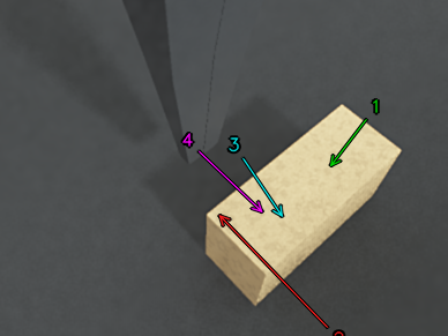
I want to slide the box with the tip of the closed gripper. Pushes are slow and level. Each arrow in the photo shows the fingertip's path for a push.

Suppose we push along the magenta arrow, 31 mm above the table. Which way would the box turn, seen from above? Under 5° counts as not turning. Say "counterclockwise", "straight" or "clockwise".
counterclockwise
